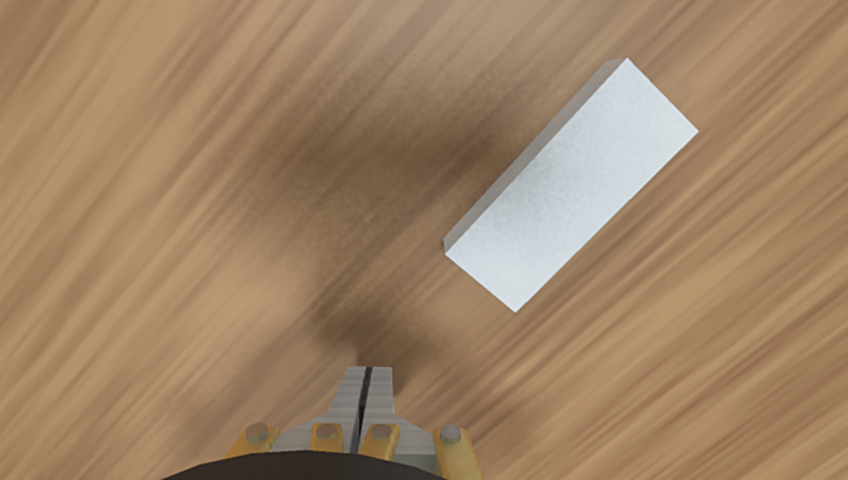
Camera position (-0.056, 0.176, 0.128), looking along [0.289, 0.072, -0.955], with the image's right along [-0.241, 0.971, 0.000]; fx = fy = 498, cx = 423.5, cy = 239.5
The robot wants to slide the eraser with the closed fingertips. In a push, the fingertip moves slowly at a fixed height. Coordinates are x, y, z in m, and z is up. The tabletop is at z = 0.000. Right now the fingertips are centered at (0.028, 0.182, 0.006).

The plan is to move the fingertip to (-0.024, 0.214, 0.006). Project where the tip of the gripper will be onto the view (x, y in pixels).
(535, 247)

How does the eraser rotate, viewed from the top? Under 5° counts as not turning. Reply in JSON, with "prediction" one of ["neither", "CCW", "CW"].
{"prediction": "CCW"}
